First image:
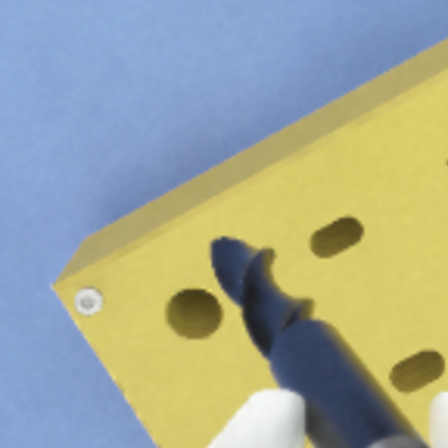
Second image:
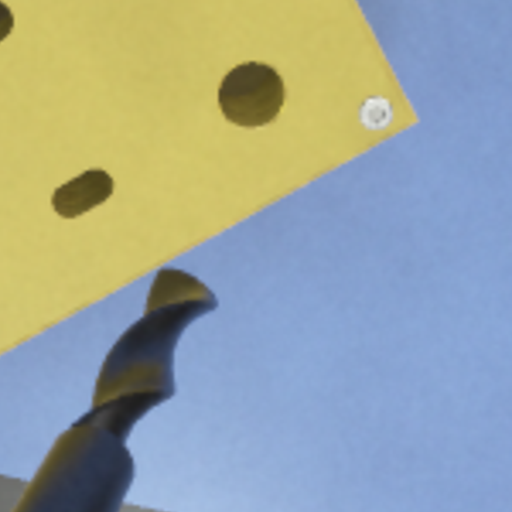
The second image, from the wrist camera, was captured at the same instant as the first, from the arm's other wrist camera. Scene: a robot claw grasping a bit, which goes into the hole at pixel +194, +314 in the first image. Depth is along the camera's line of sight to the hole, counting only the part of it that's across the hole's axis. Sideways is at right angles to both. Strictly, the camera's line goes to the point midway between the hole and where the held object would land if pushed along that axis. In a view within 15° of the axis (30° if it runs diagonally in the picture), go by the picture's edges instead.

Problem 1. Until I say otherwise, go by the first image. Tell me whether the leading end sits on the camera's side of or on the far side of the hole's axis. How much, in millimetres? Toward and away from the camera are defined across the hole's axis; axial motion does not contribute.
camera's side, 25.1 mm
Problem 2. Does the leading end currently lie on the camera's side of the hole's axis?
yes
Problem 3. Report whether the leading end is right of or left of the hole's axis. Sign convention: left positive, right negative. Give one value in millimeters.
-3.7
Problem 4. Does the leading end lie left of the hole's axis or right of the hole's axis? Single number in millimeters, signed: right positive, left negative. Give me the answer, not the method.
+3.7
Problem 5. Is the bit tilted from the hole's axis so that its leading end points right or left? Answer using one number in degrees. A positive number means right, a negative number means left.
-15
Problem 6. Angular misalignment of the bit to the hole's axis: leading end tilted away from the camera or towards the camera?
away
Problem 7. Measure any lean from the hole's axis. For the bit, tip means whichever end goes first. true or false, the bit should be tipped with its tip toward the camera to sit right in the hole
true
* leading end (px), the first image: (238, 254)
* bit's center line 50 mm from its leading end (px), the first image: (310, 361)
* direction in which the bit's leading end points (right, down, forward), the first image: [-0.32, -0.12, 0.94]
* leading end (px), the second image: (188, 289)
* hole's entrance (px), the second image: (251, 95)
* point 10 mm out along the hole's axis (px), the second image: (259, 111)
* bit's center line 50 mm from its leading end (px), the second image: (88, 470)
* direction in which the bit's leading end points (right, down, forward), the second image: [0.31, -0.43, 0.85]
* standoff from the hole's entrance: 26.4 mm
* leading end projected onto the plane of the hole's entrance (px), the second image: (175, 230)
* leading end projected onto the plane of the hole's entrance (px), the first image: (255, 203)
